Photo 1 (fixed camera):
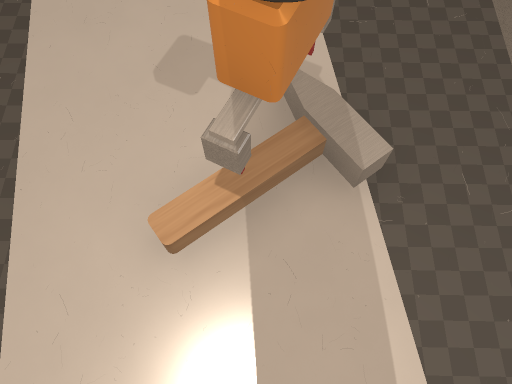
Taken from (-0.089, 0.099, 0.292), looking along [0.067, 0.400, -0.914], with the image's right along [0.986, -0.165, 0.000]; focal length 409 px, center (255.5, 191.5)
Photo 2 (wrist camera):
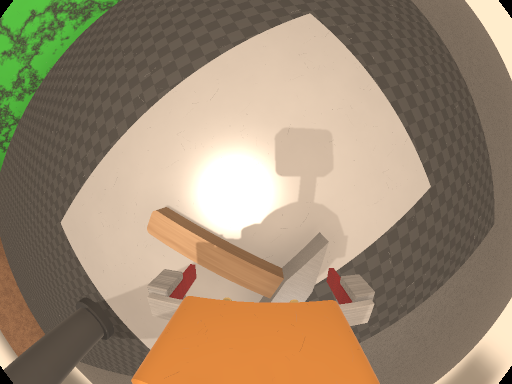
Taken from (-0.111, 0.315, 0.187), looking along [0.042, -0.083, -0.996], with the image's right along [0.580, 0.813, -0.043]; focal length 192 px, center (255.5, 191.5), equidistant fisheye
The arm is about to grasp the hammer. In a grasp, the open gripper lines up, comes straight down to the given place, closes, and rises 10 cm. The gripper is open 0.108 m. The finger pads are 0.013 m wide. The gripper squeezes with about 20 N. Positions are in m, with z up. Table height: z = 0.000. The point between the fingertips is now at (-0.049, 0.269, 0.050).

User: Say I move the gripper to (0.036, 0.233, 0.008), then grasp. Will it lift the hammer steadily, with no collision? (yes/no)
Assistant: no

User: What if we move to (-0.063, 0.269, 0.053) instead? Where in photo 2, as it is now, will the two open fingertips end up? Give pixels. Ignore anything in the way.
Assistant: (184, 259) and (320, 264)

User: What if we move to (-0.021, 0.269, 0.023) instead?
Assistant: (223, 279) and (331, 280)
